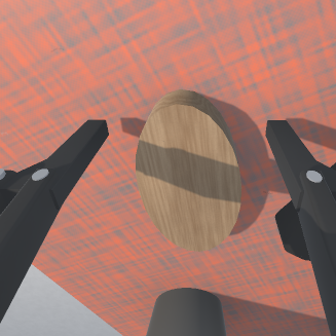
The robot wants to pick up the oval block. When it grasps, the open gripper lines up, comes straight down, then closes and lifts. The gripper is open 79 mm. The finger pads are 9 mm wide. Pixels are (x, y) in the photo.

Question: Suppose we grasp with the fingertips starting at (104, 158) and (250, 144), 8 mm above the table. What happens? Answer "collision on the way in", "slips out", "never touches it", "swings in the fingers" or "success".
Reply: success
